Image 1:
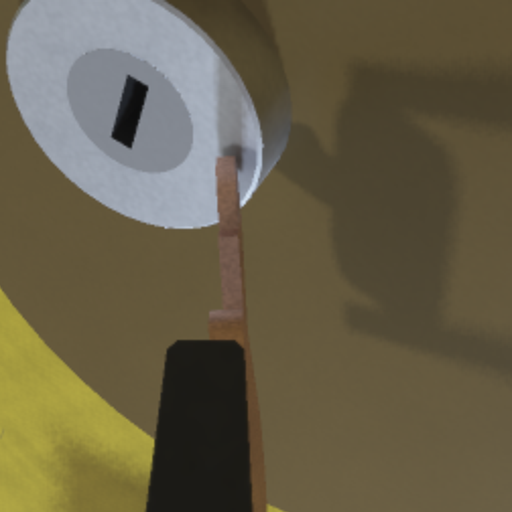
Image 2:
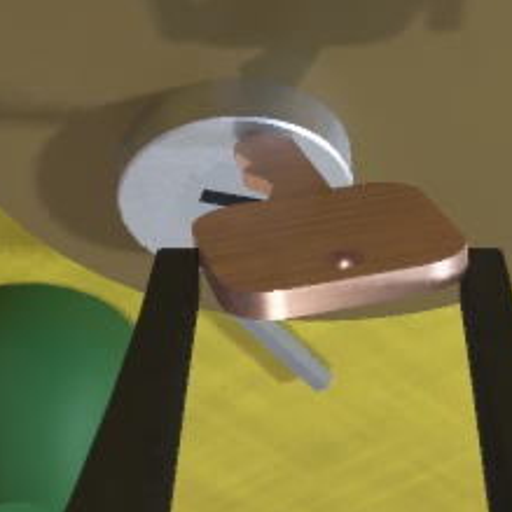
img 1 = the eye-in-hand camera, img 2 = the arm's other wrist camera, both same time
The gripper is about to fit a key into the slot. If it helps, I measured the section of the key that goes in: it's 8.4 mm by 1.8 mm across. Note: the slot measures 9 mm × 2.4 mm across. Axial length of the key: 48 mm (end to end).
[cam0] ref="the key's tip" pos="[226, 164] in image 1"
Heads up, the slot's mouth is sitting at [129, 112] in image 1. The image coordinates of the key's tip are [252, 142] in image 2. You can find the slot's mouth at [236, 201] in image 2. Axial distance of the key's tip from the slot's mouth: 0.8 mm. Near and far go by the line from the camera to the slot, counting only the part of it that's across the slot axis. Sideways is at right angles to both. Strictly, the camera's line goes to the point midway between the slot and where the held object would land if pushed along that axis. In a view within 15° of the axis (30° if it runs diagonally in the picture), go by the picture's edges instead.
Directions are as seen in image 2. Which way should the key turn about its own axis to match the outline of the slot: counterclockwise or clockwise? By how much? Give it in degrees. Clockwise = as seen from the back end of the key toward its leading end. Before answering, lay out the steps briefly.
Across its leading end, its midline runs from [242, 144] to [262, 141]
Matched to the slot, that would run from [242, 141] to [262, 144]
So it's rolled about 19° counterclockwise
Answer: clockwise, 19 degrees

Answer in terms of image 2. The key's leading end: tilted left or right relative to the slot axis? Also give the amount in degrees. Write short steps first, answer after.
Leading end at [252, 142]
30 mm back along its center line: [312, 227]
If it were straight, that would be at [262, 345]
The difference has a component of 54.0 px right
At about 9.51 px/mm, that's 54.0 / 9.51 = 5.7 mm
Its back end leans asin(5.7 / 30) = 11° that way, so its leading end points left
Answer: left, 11 degrees

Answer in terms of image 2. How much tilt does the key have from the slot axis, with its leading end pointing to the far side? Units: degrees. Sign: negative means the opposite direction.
29

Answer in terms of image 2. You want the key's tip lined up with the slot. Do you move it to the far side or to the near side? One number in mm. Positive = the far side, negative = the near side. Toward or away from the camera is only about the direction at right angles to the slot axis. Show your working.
Image 2: leading end at [252, 142], slot at [236, 201]
Image 1: leading end at [226, 164], slot at [129, 112]
Let g be the gap along the axis, d the offset away from image 2's camera, and s the offset to the right in image 2
s ≈ 2.2 mm
In image 2 it looks -6.8 mm out along the axis: 0.75 g + 0.66 d = -6.8
In image 1 it looks 10.3 mm across the axis (right is positive): -0.8 d + 0.59 s = 10.3
Solving: g = 0.8 mm, d = -11.3 mm
Answer: 11.3

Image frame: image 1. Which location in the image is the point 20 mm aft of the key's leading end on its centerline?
[235, 332]

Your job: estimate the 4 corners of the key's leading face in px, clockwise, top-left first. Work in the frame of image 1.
[216, 157], [235, 155], [237, 172], [218, 173]

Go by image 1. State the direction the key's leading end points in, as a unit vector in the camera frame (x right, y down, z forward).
[-0.05, -0.87, 0.48]

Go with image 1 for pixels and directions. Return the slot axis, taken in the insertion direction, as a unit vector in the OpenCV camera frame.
[0.44, -0.69, 0.57]

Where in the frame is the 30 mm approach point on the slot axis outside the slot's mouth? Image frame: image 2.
[244, 401]

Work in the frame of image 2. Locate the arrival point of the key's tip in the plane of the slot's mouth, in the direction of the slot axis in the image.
[252, 137]

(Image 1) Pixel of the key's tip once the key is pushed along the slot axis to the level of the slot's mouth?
[230, 159]
